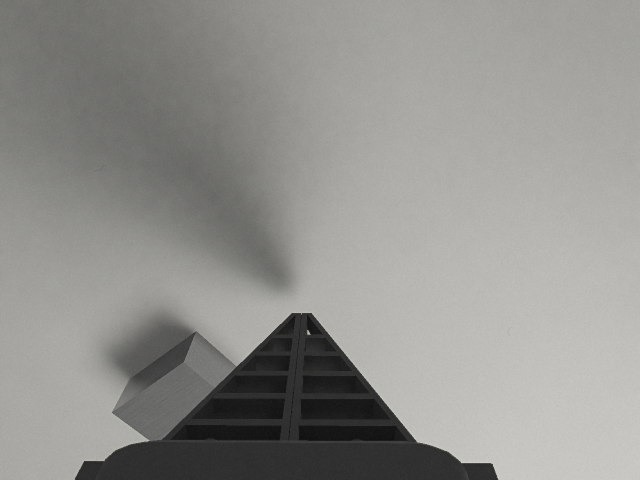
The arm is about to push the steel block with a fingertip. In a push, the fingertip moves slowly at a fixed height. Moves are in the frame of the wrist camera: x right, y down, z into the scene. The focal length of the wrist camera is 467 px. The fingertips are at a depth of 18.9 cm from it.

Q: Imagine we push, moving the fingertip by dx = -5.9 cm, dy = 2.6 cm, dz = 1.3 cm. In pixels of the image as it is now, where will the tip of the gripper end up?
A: (166, 374)

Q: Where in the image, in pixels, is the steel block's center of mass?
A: (184, 395)

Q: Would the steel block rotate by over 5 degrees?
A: Yes

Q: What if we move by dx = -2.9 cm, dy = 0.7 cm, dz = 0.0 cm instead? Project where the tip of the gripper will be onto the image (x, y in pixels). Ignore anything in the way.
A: (231, 338)

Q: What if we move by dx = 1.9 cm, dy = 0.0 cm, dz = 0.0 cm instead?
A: (349, 320)

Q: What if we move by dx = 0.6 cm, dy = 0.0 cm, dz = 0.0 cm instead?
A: (316, 320)
